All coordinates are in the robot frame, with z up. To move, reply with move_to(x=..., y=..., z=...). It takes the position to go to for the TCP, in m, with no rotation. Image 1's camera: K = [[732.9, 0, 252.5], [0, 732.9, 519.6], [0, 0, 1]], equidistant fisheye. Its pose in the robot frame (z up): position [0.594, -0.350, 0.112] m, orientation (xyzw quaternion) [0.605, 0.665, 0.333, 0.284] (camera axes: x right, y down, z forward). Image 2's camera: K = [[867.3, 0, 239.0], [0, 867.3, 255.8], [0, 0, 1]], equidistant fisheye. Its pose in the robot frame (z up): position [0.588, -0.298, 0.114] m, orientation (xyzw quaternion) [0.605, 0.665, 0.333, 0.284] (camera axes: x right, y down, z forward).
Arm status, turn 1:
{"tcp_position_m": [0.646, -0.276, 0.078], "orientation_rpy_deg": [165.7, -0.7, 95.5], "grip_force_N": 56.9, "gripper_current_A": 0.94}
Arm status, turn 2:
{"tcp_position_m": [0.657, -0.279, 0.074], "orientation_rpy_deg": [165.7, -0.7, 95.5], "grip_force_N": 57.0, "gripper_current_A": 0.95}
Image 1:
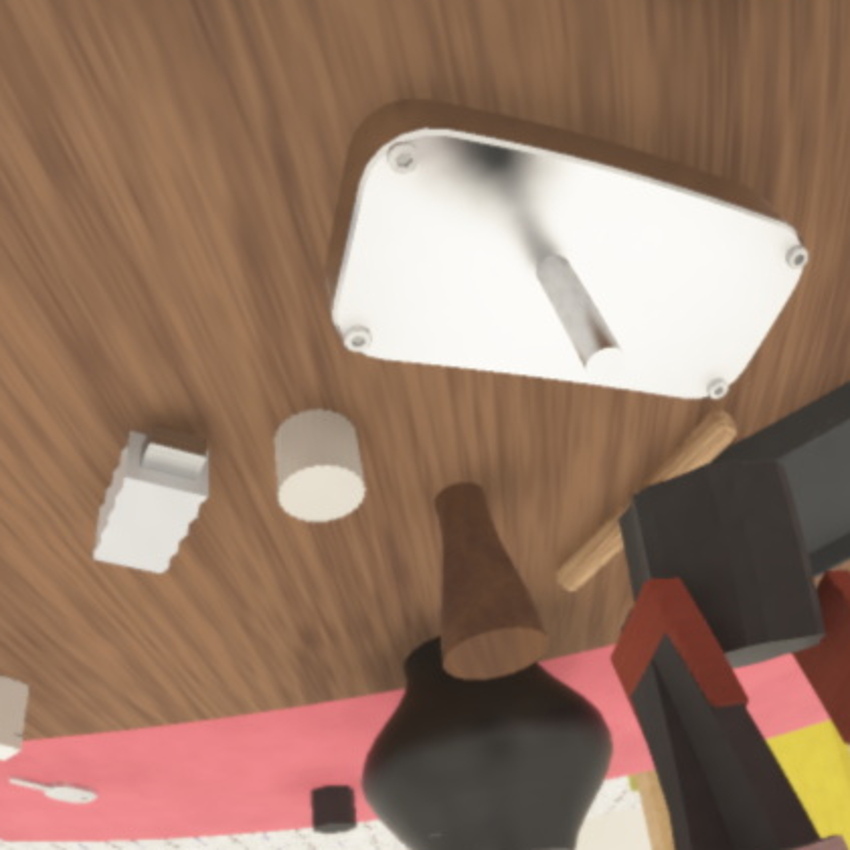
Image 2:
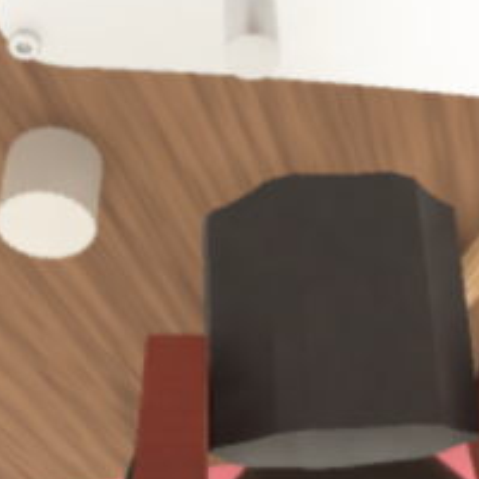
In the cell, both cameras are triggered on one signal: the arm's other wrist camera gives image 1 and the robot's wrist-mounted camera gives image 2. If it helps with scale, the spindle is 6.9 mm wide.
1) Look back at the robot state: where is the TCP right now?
[0.657, -0.279, 0.074]
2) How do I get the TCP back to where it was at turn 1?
move_to(x=0.646, y=-0.276, z=0.078)
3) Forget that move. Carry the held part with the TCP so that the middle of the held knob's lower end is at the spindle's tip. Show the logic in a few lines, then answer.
Now at [0.657, -0.279, 0.074]
Move by [-0.001, -0.007, -0.025]
x: 0.657 - 0.001 = 0.656
y: -0.279 - 0.007 = -0.286
z: 0.074 - 0.025 = 0.049
Answer: move_to(x=0.656, y=-0.286, z=0.049)
